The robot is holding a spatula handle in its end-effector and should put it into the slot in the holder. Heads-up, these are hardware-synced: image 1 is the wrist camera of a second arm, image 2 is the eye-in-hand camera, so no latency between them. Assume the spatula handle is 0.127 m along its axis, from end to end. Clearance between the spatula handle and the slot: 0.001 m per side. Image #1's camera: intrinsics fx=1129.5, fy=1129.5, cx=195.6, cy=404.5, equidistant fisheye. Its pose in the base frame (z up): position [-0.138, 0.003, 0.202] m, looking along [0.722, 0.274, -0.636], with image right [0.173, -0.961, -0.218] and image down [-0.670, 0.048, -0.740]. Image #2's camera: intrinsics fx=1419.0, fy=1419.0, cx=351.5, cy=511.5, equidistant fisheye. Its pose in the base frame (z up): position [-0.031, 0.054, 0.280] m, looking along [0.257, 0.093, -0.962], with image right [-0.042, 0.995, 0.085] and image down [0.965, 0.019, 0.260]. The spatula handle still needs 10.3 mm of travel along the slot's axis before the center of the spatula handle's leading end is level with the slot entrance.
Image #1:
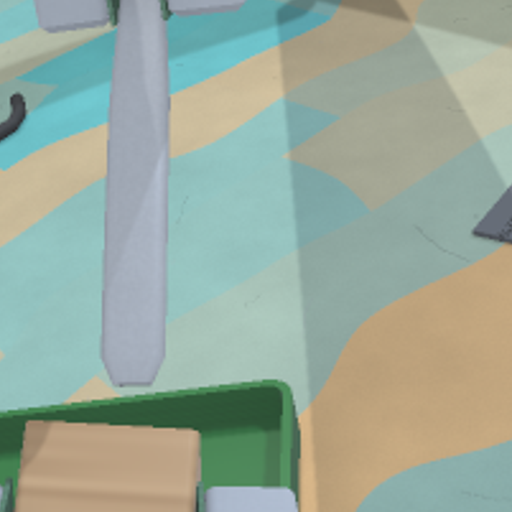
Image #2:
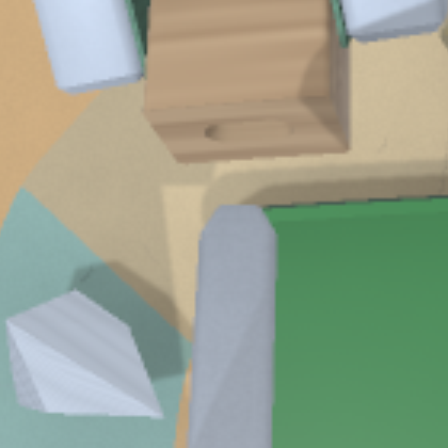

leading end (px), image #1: (132, 384)
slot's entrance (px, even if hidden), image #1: (116, 449)
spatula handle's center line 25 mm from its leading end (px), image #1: (136, 217)
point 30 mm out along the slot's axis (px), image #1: (136, 262)
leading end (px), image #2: (239, 210)
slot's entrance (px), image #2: (249, 131)
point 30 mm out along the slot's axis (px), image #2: (243, 362)
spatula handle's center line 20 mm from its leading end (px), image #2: (233, 348)
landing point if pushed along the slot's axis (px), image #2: (241, 135)
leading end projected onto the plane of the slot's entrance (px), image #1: (125, 452)
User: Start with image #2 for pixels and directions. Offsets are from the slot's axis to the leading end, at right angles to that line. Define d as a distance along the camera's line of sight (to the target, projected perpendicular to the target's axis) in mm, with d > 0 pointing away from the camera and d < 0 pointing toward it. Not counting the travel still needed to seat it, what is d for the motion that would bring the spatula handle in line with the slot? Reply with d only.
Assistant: -1.1
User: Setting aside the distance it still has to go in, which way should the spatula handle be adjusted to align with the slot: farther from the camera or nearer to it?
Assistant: Nearer
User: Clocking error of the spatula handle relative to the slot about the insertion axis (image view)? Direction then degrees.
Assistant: CW 12 deg
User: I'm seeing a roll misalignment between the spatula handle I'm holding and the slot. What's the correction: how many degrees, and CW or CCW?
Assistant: 12° CCW
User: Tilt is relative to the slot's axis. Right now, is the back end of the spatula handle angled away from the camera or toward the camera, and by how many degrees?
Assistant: Toward the camera, 15 degrees
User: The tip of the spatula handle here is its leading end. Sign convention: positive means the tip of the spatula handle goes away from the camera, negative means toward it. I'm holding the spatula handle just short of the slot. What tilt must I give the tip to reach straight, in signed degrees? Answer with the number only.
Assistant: -15
